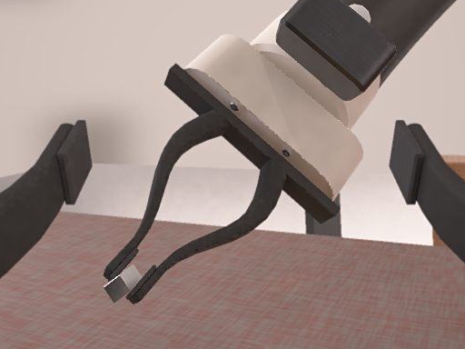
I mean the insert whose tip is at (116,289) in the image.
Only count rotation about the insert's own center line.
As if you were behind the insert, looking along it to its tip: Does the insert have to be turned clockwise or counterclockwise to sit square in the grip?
Clockwise
